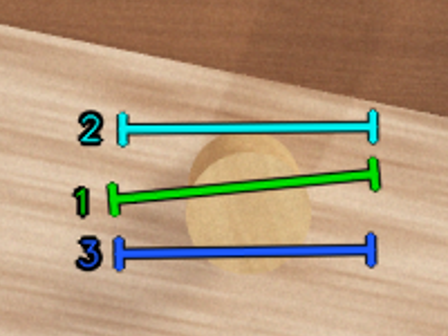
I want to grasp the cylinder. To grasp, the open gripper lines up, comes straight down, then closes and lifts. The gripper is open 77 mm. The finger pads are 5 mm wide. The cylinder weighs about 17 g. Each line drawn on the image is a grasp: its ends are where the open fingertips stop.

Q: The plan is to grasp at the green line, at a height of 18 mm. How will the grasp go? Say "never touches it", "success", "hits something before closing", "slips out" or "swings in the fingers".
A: success
